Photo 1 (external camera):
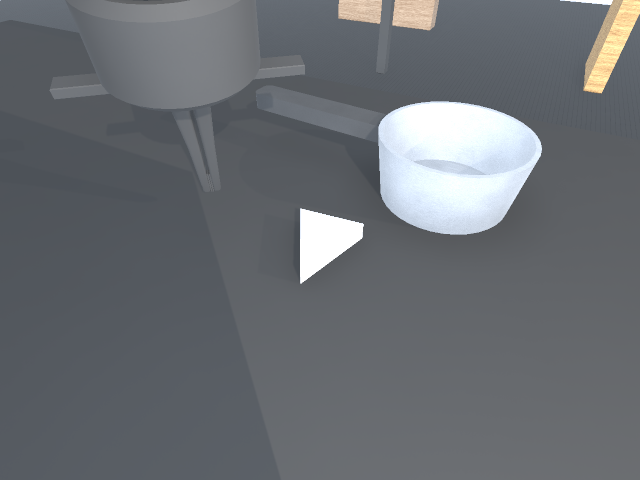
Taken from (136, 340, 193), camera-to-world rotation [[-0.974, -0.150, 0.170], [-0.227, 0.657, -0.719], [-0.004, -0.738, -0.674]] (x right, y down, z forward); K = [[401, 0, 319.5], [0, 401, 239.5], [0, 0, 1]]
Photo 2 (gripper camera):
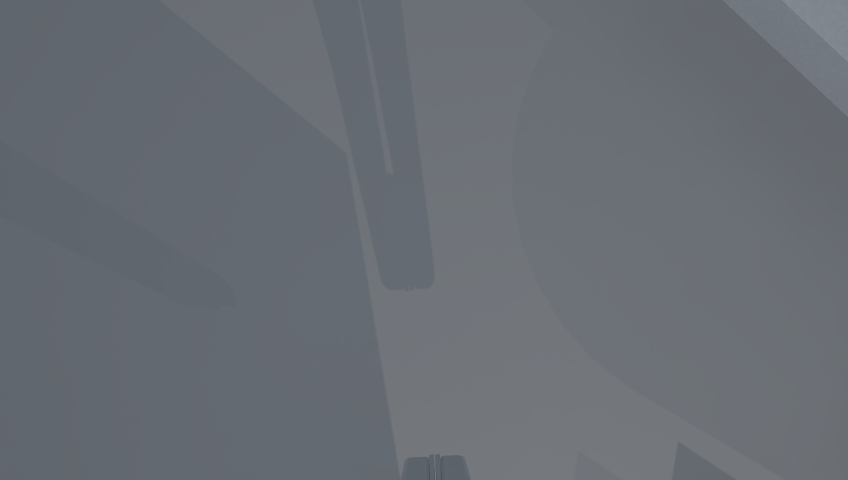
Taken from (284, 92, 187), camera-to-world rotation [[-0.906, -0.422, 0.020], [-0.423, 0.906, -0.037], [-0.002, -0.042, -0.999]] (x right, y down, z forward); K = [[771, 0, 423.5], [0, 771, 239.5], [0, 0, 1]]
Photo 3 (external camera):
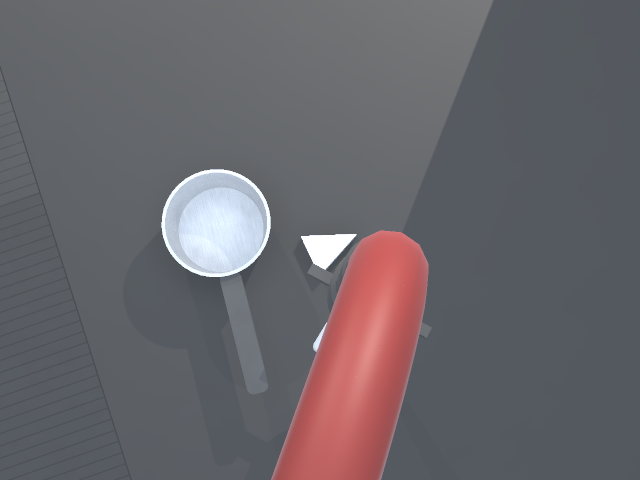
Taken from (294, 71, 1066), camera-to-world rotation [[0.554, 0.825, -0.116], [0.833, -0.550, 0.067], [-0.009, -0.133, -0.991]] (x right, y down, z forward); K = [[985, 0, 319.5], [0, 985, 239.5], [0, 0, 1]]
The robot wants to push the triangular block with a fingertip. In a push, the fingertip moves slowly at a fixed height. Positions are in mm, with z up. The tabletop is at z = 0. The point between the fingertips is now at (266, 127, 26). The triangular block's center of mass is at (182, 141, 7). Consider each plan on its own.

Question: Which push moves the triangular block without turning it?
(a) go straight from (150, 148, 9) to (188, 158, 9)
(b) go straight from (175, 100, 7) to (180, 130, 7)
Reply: (b)
